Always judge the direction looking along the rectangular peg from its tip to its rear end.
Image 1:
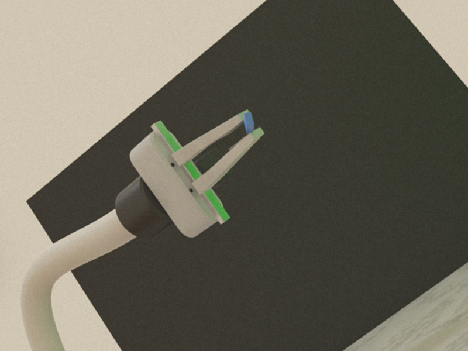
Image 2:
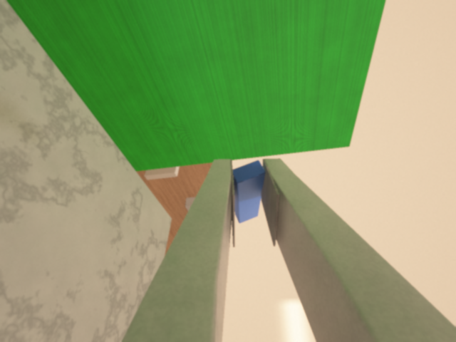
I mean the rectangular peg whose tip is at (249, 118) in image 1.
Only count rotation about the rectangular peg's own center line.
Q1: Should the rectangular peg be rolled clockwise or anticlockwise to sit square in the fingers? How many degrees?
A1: anticlockwise, 21°

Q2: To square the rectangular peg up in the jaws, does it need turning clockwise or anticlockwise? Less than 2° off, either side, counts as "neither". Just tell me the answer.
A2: anticlockwise
